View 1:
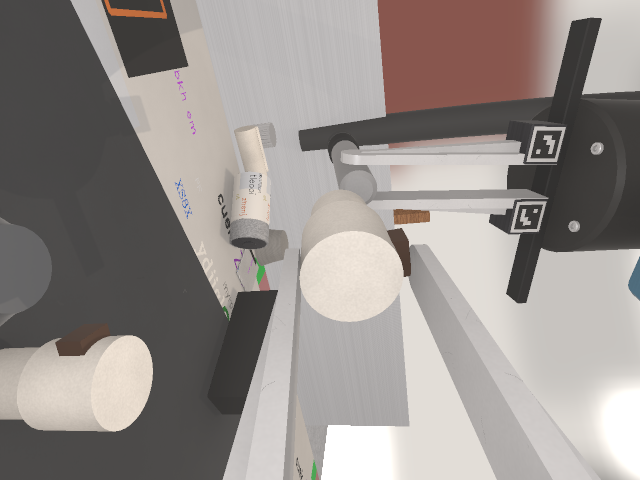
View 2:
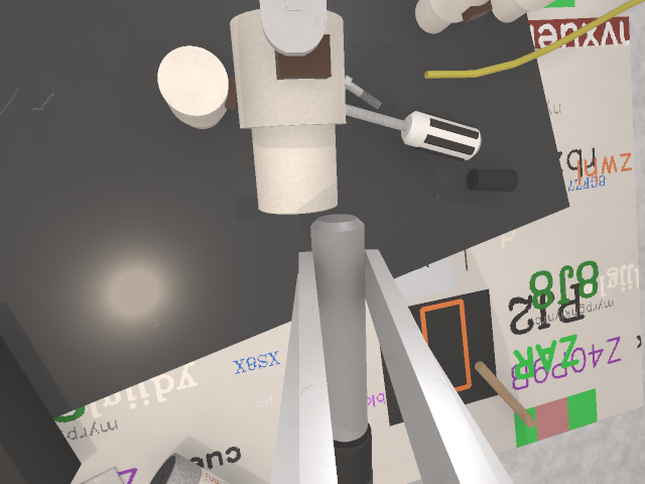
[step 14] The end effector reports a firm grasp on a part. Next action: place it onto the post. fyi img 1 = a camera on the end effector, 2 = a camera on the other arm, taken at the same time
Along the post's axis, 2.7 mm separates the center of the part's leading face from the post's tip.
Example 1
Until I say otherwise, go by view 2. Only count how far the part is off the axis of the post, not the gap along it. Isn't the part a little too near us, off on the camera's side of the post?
No

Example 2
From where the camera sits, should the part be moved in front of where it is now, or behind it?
in front

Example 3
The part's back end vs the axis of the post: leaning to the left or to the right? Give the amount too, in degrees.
0°

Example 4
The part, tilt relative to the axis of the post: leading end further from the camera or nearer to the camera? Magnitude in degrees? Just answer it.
0°

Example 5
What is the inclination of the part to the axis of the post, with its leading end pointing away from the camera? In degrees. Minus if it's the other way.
0
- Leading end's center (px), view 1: (339, 217)
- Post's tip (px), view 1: (358, 190)
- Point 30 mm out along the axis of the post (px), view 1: (369, 217)
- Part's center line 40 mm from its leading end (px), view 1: (348, 264)
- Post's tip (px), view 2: (336, 218)
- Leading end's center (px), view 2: (298, 206)
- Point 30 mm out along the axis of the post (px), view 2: (332, 105)
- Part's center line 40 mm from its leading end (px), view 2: (289, 59)
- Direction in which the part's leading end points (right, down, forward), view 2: [0.04, 0.96, 0.26]
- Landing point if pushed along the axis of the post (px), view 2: (299, 215)
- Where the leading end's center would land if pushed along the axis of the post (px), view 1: (339, 215)
